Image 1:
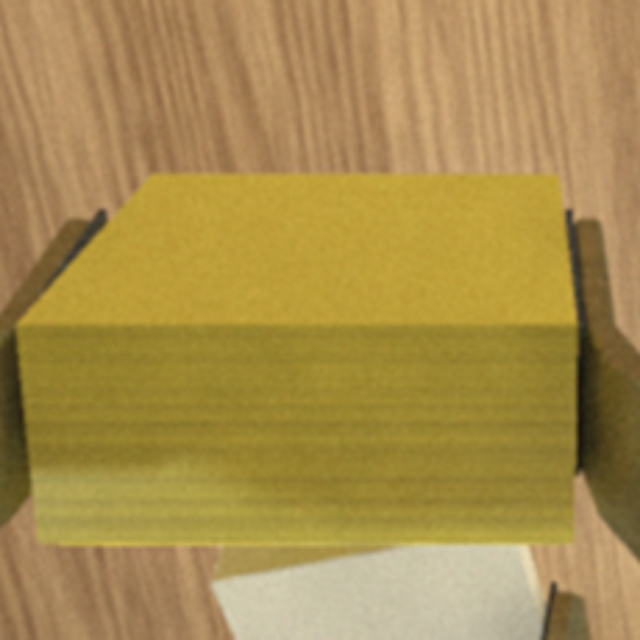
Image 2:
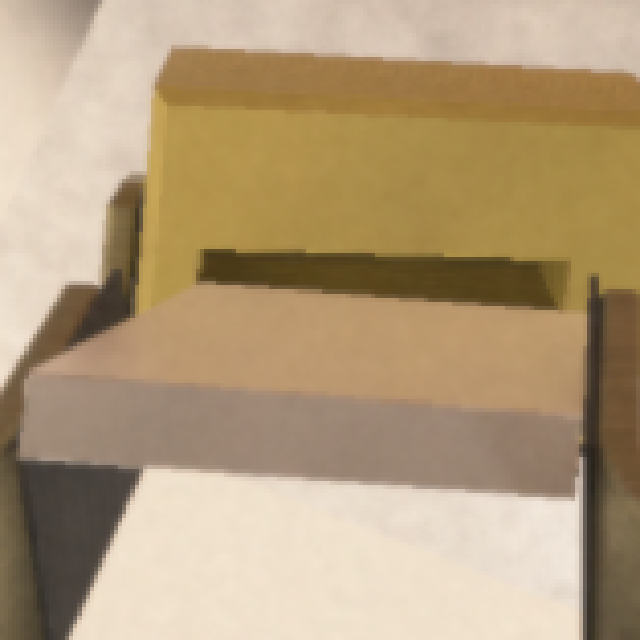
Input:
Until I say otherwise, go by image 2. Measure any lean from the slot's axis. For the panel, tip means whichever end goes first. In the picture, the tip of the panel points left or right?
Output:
right

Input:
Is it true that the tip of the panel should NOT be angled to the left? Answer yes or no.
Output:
no

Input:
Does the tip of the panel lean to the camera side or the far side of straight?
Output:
It leans to the far side, by 12°.

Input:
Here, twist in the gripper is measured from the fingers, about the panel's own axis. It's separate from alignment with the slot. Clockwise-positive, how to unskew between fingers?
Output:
-4°
